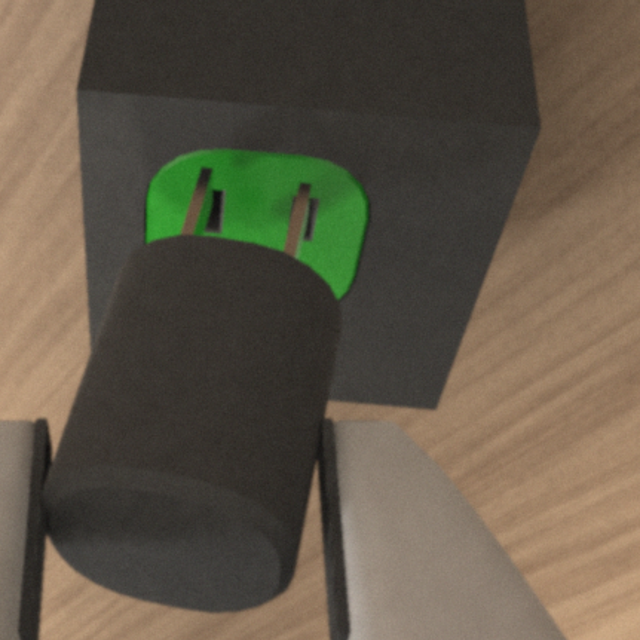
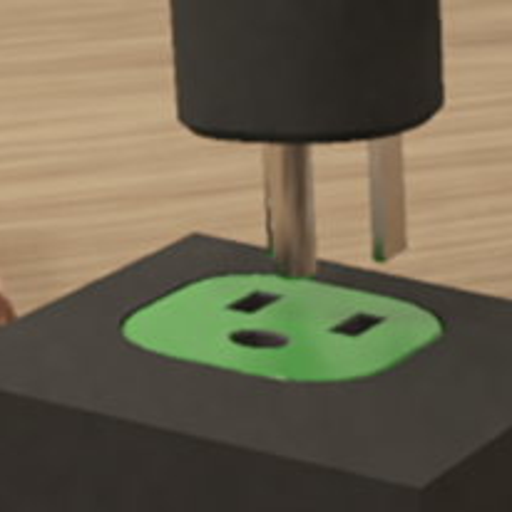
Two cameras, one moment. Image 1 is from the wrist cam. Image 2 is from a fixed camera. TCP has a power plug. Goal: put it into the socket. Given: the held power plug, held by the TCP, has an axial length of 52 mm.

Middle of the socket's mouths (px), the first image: [253, 241]
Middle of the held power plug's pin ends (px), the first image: [253, 220]
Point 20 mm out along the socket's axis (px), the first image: [245, 353]
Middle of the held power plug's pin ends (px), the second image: [318, 265]
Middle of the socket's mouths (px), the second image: [284, 325]
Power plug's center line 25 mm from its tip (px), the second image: [307, 38]
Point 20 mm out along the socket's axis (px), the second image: [295, 146]
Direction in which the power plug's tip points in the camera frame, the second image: [0.04, 0.94, 0.34]
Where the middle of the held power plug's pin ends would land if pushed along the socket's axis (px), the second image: [316, 304]
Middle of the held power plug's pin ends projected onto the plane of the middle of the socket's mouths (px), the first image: [255, 196]
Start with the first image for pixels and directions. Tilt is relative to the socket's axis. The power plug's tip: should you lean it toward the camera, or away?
toward
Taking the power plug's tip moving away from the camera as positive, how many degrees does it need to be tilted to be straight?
-1.7°
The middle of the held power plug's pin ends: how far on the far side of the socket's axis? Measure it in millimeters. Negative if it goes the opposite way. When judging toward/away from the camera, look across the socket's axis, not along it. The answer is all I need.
-8.8
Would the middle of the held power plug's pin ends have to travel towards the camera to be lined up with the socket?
No
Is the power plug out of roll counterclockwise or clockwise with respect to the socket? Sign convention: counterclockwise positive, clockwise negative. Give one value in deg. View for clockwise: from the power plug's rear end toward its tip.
1.9
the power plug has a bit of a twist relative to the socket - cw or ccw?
ccw
